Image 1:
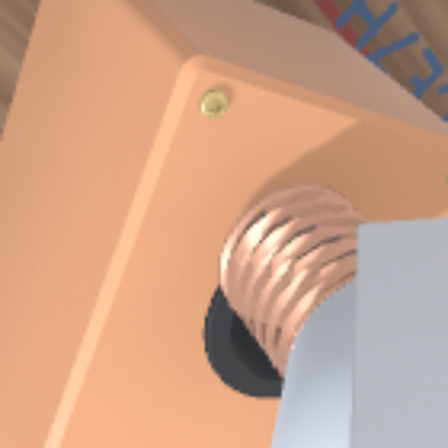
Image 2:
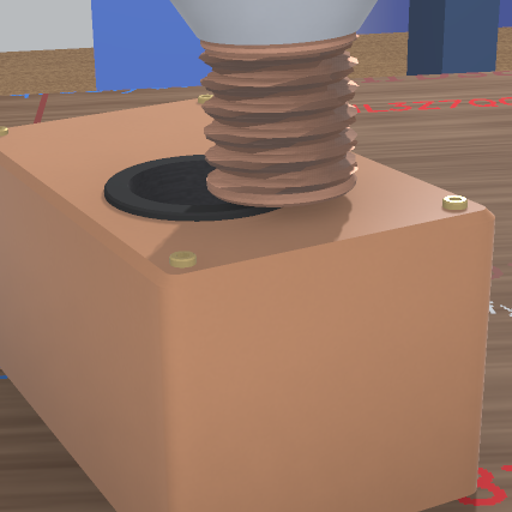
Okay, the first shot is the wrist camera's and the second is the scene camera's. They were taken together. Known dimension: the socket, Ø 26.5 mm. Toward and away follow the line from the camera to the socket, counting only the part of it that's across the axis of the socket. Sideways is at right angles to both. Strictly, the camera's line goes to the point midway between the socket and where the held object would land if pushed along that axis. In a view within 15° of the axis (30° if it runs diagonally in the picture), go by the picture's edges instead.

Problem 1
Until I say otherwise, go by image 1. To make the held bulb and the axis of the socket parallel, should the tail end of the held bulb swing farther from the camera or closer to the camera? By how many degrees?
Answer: Closer, 1.2 degrees

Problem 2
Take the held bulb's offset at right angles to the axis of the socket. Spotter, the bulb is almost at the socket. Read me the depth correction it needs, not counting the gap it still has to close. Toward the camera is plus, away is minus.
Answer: -13.5 mm

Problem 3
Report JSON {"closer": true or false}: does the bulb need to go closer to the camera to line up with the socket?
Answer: {"closer": false}

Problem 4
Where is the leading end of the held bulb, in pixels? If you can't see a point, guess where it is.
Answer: (287, 251)

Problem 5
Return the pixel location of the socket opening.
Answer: (300, 317)

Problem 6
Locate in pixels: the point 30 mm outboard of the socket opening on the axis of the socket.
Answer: (389, 421)

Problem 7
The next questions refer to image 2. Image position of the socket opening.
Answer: (203, 181)

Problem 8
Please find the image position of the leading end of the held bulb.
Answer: (281, 186)

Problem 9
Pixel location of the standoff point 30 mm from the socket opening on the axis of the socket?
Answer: (198, 7)

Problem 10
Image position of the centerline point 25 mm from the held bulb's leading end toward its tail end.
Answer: (277, 37)

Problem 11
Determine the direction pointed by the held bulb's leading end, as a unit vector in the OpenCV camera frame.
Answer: [0.07, 0.94, 0.35]

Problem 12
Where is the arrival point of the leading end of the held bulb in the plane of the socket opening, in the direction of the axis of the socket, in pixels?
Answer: (281, 190)

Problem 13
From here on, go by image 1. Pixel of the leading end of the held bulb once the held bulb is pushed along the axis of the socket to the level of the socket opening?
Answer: (286, 249)

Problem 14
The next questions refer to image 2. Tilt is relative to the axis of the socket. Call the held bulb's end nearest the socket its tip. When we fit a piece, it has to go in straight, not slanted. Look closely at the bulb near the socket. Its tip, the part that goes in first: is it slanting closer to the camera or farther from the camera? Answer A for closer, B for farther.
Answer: A
